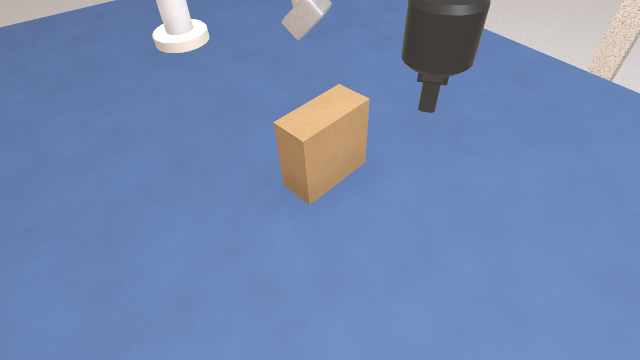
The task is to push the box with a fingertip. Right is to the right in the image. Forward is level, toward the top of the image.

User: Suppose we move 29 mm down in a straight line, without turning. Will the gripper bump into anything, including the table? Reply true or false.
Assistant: false
